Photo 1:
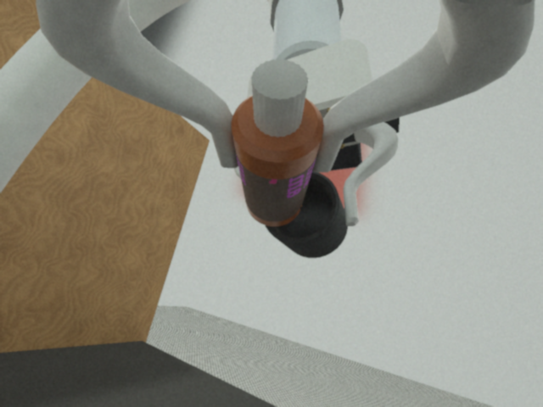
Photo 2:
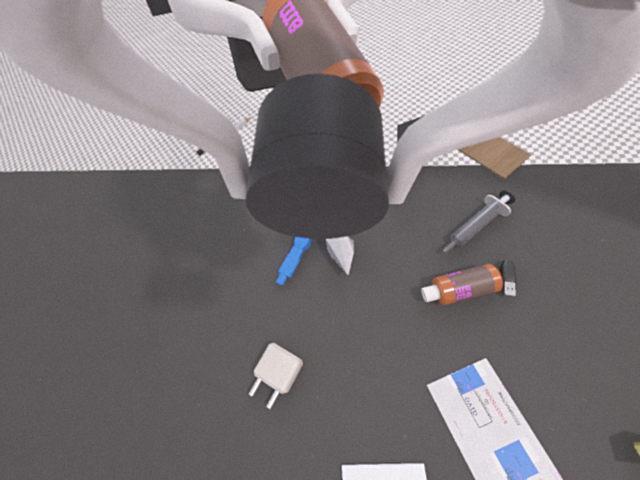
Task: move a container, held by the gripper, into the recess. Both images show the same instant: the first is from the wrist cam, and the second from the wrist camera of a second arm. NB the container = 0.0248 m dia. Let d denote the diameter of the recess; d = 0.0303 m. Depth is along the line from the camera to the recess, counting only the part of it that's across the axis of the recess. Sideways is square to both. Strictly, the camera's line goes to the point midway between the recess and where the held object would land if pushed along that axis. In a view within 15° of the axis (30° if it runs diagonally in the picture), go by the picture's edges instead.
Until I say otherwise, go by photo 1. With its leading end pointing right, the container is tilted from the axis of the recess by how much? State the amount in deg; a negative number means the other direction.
-18
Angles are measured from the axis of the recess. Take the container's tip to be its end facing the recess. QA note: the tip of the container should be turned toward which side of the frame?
Right
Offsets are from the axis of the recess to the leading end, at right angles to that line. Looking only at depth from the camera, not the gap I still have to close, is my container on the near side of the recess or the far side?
It's on the far side.
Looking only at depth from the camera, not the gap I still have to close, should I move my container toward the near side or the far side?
Toward the near side.
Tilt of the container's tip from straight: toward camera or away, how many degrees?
Away, 15°
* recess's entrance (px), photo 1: (298, 204)
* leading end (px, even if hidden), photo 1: (273, 201)
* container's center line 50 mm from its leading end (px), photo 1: (277, 124)
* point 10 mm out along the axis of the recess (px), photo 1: (291, 195)
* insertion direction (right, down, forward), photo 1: [0.39, 0.40, 0.83]
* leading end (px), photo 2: (350, 114)
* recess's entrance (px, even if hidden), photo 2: (319, 128)
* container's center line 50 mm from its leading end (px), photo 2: (294, 21)
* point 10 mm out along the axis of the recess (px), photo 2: (320, 104)
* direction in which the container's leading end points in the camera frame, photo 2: [0.38, 0.85, -0.37]
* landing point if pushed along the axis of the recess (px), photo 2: (350, 130)
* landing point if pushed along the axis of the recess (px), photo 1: (279, 207)
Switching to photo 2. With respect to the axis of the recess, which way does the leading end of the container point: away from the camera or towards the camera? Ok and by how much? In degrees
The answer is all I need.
away, 1°
